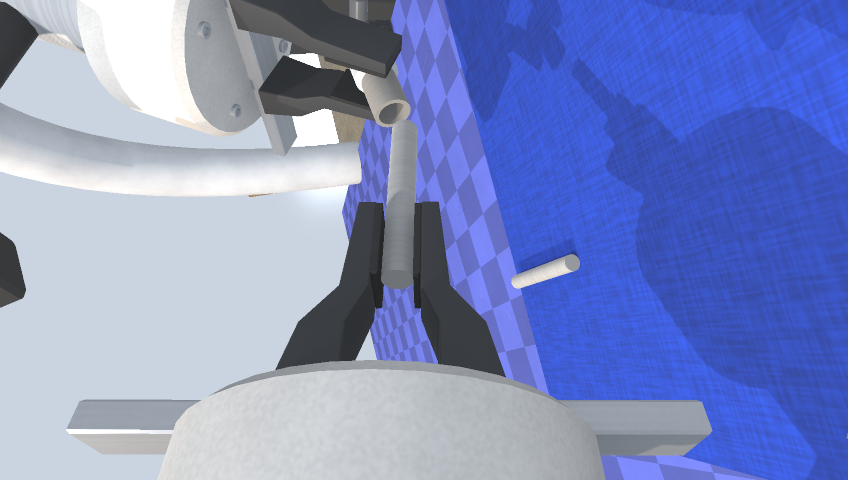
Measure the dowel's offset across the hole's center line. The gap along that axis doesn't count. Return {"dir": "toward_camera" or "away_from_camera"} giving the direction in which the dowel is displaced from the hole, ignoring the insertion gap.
{"dir": "toward_camera"}
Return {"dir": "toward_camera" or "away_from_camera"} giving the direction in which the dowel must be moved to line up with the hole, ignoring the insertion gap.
{"dir": "away_from_camera"}
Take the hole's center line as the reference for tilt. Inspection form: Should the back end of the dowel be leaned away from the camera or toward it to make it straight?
The back end should be leaned 17° away from the camera.
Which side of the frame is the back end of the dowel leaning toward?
Left
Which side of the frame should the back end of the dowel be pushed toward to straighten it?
Right
